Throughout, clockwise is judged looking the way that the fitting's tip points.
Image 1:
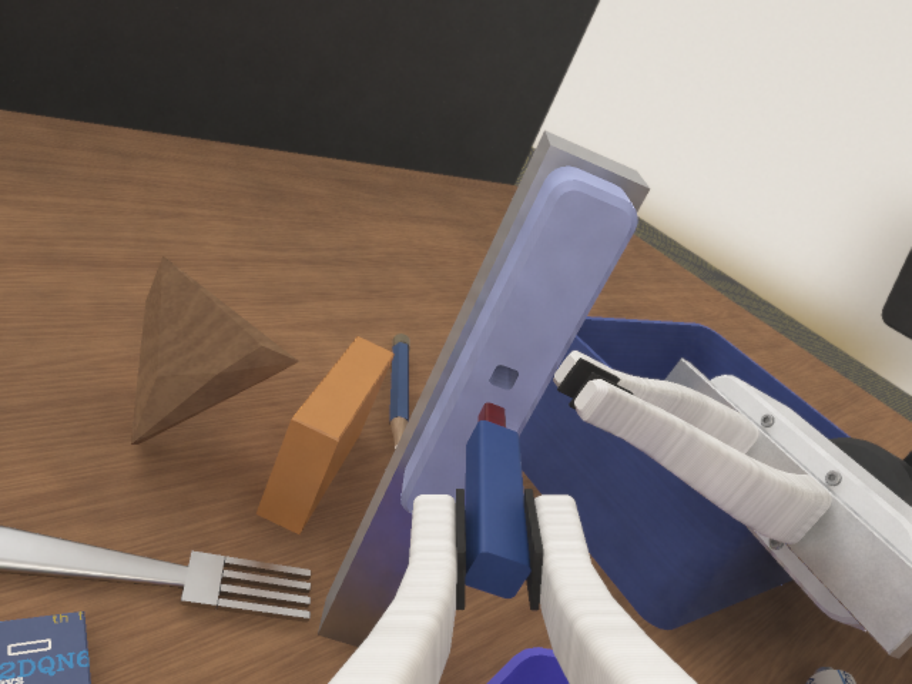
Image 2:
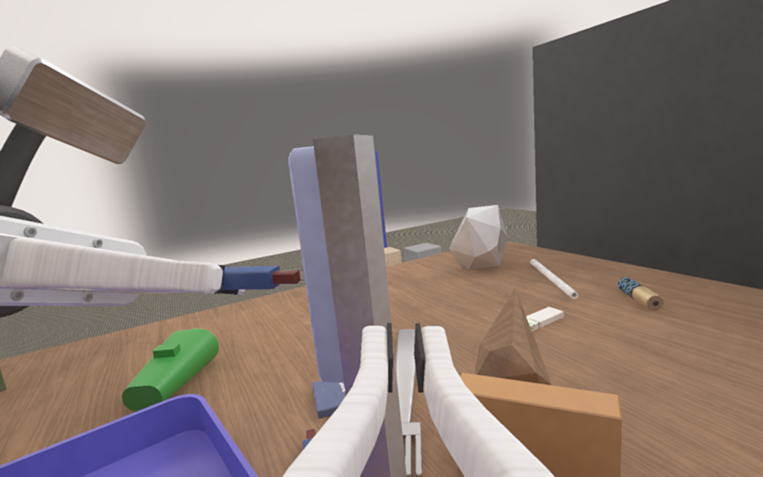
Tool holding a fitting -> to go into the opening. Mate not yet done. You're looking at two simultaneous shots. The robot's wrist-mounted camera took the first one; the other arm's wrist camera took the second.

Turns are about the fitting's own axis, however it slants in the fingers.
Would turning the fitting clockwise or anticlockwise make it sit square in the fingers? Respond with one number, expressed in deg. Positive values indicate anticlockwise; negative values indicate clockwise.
22.3
